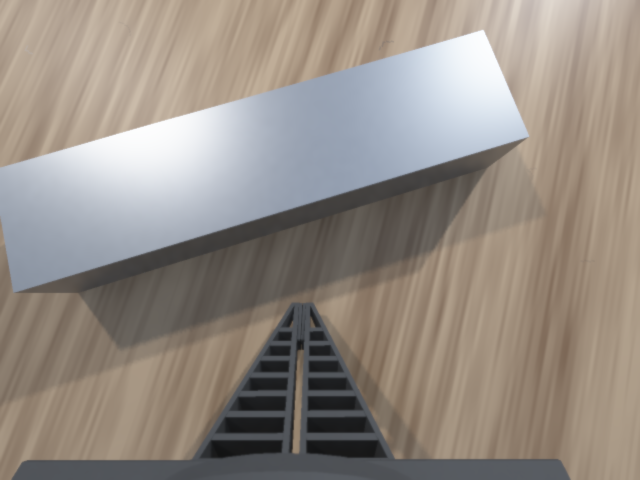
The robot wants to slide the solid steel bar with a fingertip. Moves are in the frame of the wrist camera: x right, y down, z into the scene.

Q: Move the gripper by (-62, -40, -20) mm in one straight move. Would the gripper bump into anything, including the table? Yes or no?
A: Yes

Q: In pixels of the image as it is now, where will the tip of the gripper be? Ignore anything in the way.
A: (95, 191)

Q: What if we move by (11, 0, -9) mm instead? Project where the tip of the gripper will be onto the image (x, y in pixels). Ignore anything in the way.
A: (334, 313)

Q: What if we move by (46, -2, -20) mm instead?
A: (449, 315)
